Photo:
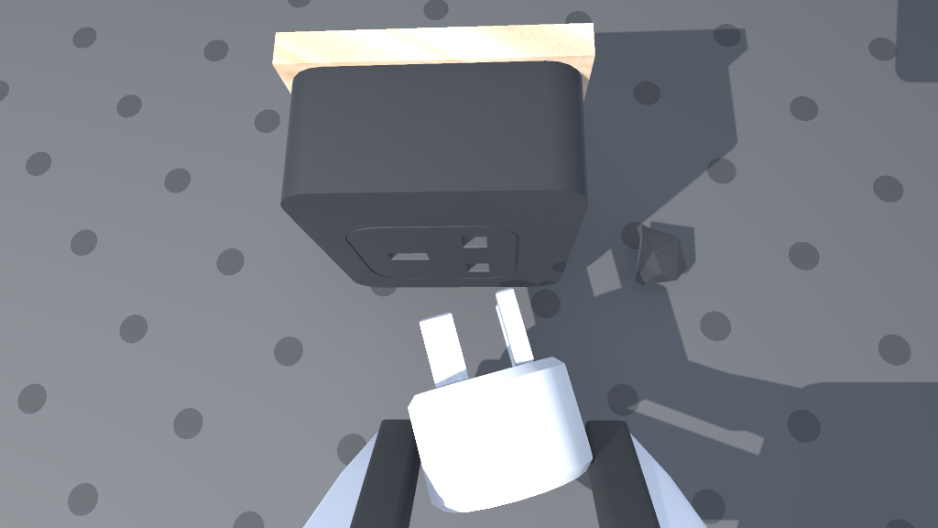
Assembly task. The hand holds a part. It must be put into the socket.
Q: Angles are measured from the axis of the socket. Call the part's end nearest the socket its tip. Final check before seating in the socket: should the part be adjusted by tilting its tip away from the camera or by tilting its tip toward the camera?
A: It should be adjusted by tilting its tip 3° away from the camera.
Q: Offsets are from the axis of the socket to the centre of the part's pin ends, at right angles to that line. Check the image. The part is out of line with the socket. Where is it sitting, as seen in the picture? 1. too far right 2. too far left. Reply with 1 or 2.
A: 1
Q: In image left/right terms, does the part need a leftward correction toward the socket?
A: Yes
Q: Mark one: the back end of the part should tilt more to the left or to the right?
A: left
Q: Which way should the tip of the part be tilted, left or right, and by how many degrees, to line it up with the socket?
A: Right, 16 degrees
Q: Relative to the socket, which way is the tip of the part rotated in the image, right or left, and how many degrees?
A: Left, 16 degrees
